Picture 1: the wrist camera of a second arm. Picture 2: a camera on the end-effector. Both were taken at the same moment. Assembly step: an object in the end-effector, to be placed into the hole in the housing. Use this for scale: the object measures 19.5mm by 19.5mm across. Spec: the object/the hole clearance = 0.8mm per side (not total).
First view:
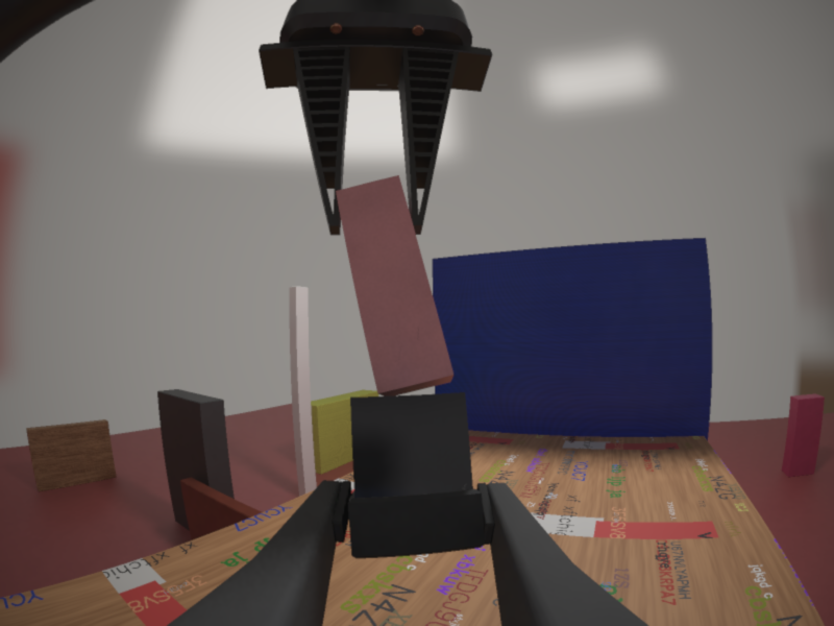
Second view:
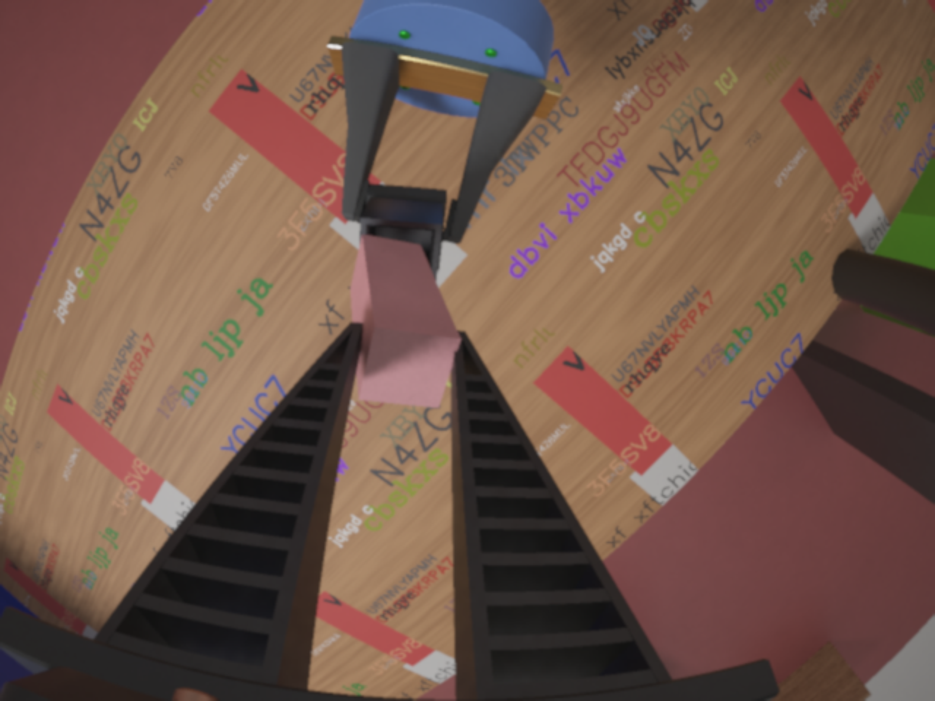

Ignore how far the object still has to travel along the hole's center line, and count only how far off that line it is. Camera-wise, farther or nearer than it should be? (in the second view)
Farther

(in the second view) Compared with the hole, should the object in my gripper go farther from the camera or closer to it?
It should go closer to the camera.

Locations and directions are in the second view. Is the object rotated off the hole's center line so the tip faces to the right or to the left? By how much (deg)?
10 degrees left

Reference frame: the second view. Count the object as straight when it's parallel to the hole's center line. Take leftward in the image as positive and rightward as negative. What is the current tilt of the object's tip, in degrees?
10°

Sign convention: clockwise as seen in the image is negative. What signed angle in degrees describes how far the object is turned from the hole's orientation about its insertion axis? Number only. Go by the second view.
-10

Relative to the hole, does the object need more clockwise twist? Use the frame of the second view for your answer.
No.

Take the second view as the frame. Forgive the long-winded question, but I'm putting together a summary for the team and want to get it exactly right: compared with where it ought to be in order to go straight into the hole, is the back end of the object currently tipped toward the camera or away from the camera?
Toward

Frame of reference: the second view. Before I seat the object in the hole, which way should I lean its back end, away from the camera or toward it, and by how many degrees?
Away from the camera, by 5 degrees.

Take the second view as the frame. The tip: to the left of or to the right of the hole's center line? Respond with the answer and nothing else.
left

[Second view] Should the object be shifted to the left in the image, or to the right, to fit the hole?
It should be shifted to the right.

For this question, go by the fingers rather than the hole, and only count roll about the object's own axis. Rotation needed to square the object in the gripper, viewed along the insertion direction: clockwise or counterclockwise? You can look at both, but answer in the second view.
Counterclockwise

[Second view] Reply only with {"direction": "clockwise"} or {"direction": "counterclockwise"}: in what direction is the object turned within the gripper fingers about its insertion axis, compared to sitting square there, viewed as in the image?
{"direction": "clockwise"}
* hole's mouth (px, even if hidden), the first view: (403, 402)
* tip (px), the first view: (417, 387)
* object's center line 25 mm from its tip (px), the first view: (396, 302)
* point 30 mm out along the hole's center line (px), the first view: (397, 298)
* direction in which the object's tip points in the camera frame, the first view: [0.24, 0.93, -0.27]
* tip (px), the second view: (384, 266)
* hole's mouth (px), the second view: (398, 258)
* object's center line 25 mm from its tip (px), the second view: (392, 300)
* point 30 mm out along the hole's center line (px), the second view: (390, 301)
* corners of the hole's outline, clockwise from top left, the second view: (368, 226), (432, 232), (427, 288), (366, 283)
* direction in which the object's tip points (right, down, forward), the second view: [-0.23, -0.52, 0.82]
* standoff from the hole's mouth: 4.3 mm
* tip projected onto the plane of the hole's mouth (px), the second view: (386, 261)
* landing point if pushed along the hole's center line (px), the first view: (418, 402)
